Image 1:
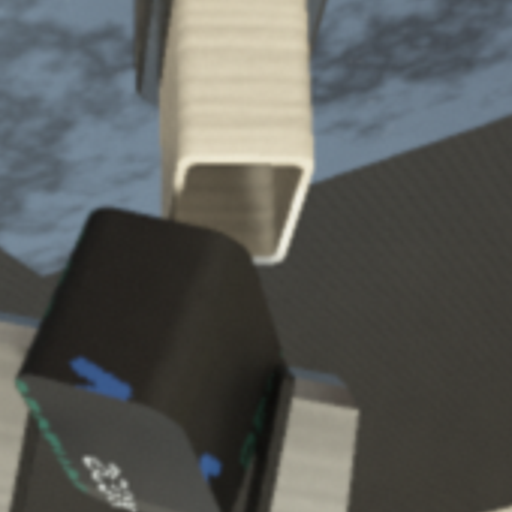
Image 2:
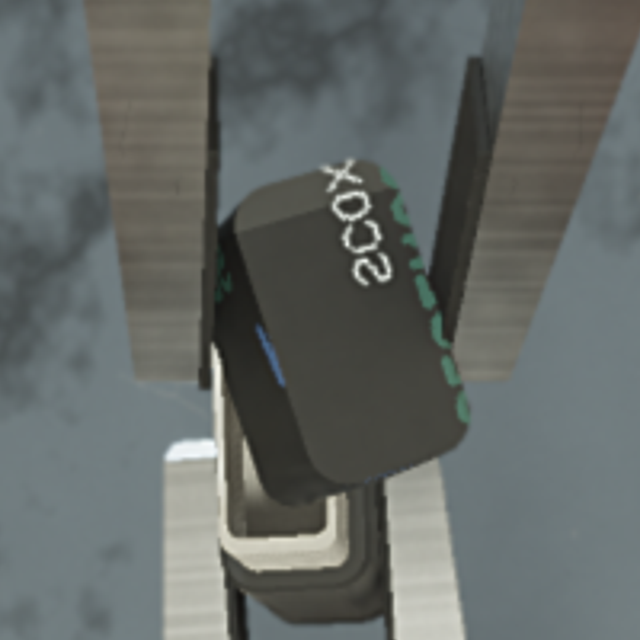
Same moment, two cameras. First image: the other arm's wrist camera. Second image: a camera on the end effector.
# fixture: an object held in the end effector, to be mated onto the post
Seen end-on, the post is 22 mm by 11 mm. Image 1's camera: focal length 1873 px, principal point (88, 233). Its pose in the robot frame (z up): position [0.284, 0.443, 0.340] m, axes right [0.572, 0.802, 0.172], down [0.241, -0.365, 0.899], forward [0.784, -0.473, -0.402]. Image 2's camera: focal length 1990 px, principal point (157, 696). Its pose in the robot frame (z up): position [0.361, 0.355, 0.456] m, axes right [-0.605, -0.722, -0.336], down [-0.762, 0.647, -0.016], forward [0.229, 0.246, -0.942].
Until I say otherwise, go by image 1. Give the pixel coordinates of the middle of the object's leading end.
(191, 292)

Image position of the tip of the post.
(233, 212)

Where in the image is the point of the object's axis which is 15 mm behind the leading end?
(129, 443)

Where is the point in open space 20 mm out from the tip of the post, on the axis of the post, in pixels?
(240, 436)

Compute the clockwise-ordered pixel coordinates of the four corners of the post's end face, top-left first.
(180, 154), (316, 157), (281, 264), (160, 261)

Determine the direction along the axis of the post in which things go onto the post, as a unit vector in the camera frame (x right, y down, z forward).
[0.01, -0.91, 0.41]

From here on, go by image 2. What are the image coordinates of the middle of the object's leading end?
(299, 358)

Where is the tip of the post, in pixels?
(273, 436)

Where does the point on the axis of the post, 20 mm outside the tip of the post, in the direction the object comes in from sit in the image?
(248, 398)

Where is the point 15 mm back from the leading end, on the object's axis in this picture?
(349, 324)

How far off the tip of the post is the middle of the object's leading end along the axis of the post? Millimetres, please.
4.9 mm

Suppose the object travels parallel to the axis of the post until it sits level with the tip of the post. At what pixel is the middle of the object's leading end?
(304, 369)

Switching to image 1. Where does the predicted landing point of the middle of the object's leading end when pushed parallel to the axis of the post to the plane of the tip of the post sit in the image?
(190, 240)

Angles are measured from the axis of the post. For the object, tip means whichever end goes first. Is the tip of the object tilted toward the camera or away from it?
away

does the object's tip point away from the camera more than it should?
yes

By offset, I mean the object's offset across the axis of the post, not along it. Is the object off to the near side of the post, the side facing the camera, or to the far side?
far

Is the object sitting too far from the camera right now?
Yes

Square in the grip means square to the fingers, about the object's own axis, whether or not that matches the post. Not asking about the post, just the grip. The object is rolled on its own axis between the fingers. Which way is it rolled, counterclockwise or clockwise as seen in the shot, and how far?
Counterclockwise, 19°

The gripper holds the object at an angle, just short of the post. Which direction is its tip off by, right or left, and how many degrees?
Right, 21 degrees

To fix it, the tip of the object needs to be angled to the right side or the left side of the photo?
It needs to be angled to the left side.

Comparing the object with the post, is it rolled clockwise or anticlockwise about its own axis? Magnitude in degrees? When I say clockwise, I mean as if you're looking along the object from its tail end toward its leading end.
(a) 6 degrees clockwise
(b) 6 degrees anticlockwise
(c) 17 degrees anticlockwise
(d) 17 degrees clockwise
c
